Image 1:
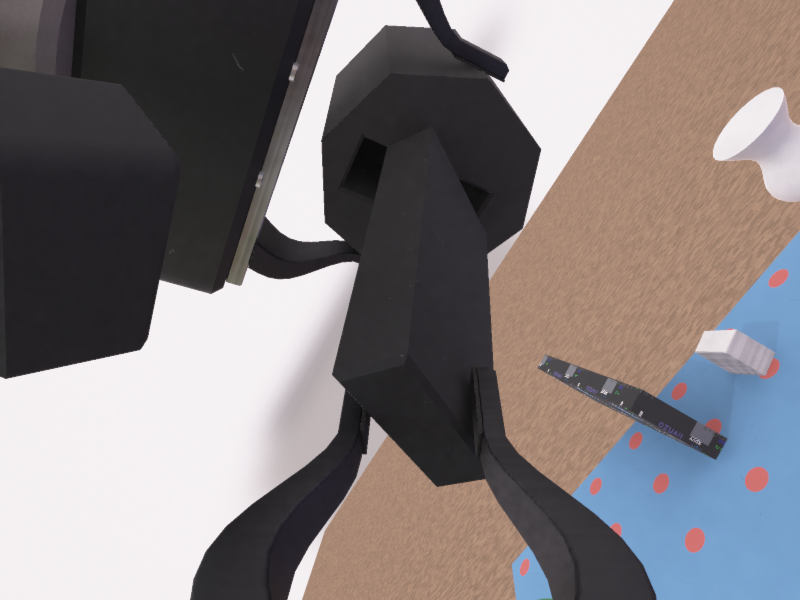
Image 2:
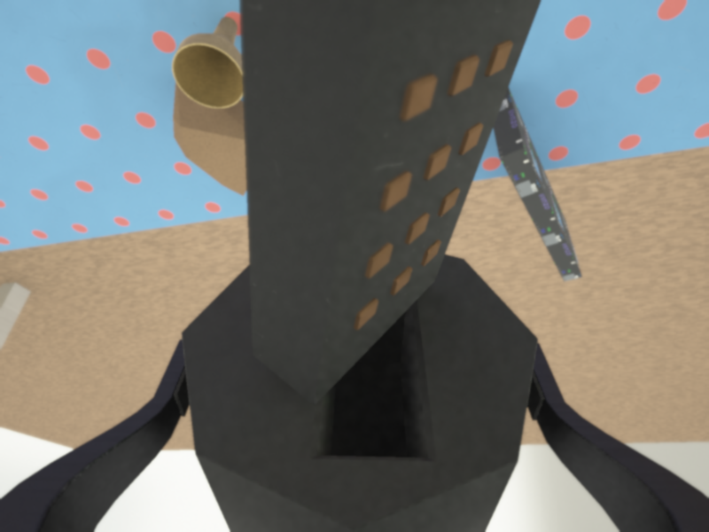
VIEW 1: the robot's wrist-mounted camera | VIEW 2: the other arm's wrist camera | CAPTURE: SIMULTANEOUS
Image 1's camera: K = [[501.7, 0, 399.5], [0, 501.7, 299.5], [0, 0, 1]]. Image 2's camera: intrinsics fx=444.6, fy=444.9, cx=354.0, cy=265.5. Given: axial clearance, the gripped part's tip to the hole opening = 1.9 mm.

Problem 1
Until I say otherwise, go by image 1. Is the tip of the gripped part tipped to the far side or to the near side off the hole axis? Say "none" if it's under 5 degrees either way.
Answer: none
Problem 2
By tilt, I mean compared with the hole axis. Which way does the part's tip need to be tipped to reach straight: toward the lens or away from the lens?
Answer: Away from the lens, by 4°.
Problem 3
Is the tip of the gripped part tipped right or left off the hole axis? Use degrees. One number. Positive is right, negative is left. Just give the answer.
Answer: 9
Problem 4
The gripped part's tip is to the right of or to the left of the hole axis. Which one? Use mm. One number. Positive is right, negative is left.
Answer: 7.3
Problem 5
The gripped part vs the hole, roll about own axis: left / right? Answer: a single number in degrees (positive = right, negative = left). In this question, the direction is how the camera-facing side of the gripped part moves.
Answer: 36
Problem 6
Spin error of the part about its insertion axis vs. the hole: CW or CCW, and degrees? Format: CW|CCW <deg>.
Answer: CW 36
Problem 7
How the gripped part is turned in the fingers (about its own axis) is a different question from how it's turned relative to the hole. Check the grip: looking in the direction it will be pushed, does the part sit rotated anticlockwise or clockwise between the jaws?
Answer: It sits rotated anticlockwise between the jaws.
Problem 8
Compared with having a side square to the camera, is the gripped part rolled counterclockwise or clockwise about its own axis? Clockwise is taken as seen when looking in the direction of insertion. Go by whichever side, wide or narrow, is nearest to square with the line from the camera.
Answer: Counterclockwise
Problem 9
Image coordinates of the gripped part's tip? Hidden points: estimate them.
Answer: [439, 191]
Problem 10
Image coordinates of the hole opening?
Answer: [416, 191]
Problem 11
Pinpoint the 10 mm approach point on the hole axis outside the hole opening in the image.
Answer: [419, 205]
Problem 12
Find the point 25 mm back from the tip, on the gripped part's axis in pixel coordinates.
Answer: [436, 236]
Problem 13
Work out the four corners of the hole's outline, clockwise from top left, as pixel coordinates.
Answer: [364, 137], [490, 194], [462, 238], [342, 188]
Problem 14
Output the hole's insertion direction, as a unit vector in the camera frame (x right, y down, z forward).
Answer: [-0.04, -0.61, 0.79]
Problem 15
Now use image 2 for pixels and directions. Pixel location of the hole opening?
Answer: [372, 346]
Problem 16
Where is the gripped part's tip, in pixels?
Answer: [353, 317]
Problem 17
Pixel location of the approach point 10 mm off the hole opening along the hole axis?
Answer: [373, 310]
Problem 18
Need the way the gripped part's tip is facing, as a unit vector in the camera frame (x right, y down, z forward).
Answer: [-0.14, 0.71, 0.69]
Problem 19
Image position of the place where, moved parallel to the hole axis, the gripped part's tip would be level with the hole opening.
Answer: [353, 323]
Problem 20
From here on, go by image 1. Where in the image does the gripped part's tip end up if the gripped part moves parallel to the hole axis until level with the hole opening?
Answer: [439, 188]
